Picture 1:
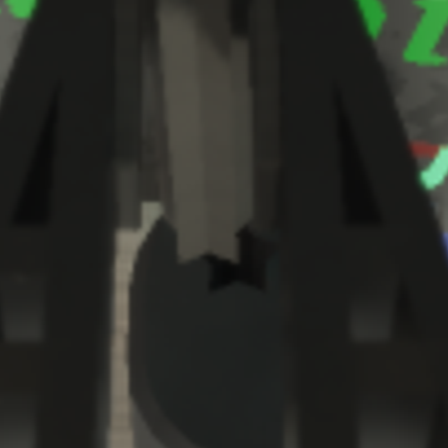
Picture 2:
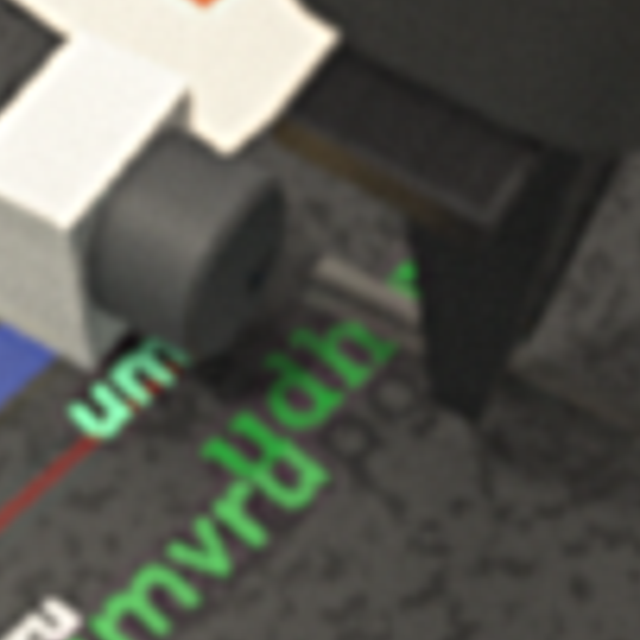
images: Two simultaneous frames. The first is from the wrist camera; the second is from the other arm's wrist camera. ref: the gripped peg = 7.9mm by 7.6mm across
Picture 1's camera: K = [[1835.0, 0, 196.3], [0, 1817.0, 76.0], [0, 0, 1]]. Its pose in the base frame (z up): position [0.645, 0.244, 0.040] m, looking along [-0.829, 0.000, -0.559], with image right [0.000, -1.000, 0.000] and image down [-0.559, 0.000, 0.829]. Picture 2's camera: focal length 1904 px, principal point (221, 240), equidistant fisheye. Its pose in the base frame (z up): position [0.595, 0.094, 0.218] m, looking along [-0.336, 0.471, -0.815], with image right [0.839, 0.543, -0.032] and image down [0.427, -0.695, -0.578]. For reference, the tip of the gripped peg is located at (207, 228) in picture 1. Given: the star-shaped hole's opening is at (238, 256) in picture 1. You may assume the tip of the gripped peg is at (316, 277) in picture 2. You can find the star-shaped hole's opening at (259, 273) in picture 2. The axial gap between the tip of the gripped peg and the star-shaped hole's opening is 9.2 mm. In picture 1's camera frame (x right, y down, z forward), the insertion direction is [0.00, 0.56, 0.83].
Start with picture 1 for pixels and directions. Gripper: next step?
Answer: Shift the gripped peg 3 mm to the right and 2 mm further from the camera. Then push it straight in.
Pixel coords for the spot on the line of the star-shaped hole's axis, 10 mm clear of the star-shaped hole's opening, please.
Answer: (240, 202)
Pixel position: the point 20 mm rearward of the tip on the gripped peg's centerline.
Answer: (200, 100)
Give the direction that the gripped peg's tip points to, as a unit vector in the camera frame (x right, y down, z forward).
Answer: [0.03, 0.57, 0.82]
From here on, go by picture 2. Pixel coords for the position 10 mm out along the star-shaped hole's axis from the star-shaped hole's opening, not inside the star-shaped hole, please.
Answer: (312, 299)
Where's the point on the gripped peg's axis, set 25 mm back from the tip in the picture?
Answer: (453, 343)
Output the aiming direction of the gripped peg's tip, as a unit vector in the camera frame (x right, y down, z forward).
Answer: [-0.86, -0.41, 0.31]
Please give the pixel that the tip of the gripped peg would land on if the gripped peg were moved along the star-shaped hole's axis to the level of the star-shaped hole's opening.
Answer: (268, 253)
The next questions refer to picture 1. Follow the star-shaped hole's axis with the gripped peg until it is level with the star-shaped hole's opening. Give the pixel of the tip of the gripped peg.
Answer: (207, 278)
